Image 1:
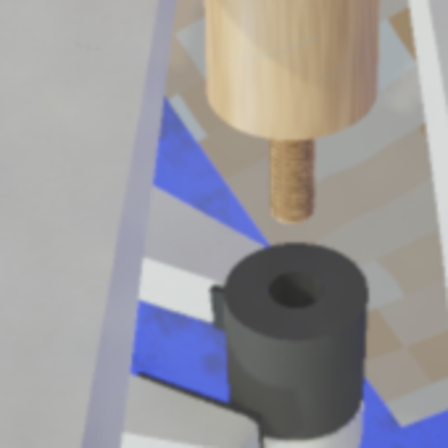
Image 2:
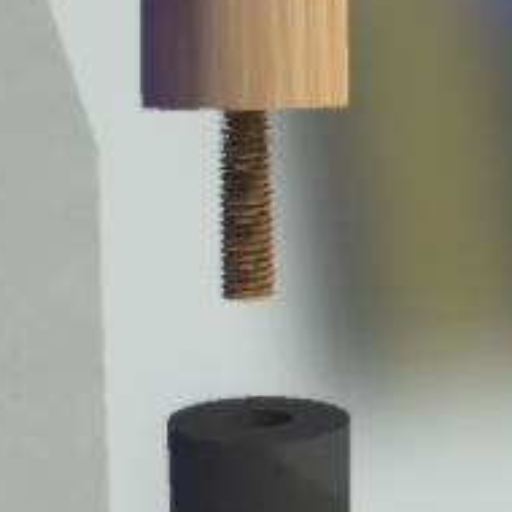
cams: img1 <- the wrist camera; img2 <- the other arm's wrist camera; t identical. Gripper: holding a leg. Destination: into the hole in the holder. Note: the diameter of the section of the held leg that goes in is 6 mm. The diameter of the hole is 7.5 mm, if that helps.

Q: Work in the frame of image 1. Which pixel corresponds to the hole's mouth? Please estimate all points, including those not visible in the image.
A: (296, 289)
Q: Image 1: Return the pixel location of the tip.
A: (292, 210)
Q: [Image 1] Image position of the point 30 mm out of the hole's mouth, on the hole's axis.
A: (295, 118)
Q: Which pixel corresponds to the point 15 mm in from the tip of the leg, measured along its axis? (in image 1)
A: (292, 121)
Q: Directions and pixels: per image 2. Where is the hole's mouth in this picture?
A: (258, 418)
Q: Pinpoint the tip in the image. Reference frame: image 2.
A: (248, 296)
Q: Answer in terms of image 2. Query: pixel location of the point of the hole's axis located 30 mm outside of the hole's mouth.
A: (253, 142)
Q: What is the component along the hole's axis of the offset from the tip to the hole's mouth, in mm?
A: 13.6
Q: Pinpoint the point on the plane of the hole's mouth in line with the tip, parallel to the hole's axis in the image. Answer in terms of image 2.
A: (250, 420)
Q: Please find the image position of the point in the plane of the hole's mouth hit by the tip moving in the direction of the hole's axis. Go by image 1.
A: (292, 283)
